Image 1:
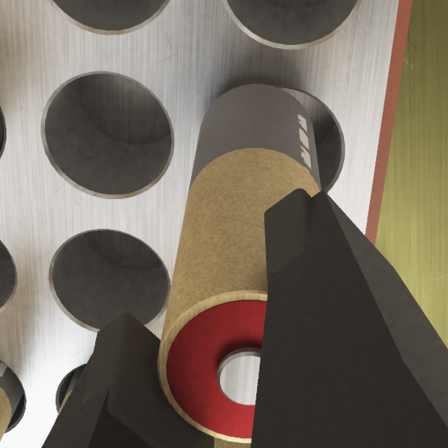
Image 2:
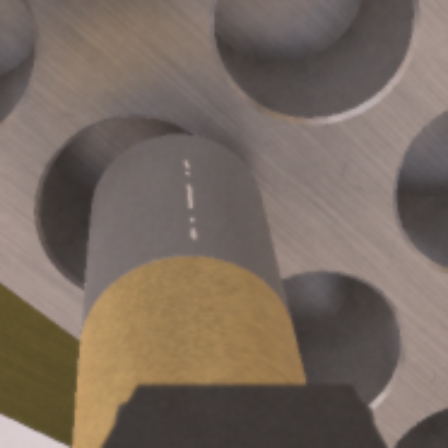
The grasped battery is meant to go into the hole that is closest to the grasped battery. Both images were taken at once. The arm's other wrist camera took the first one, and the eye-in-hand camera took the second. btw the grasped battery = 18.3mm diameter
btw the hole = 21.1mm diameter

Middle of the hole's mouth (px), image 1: x=276, y=151
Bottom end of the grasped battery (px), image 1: x=256, y=139
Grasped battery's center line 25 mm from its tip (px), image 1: x=254, y=204
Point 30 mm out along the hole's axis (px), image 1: x=267, y=233
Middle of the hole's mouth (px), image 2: x=136, y=211
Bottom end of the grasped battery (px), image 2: x=177, y=213
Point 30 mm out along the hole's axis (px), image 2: x=145, y=348
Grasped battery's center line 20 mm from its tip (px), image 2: x=184, y=307
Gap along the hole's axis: 2 mm
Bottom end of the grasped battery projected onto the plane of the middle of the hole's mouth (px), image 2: x=175, y=205
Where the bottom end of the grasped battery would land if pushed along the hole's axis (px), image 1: x=257, y=134

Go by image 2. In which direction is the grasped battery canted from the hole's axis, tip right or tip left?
Right

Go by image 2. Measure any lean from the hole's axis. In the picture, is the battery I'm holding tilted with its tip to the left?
No

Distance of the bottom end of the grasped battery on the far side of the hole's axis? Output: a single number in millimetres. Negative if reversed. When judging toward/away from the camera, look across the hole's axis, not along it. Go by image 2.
0

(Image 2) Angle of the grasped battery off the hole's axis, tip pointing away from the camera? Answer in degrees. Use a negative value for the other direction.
-2

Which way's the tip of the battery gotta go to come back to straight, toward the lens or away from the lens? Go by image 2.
Away

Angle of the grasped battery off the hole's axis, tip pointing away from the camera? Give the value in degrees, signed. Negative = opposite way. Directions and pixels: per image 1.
1
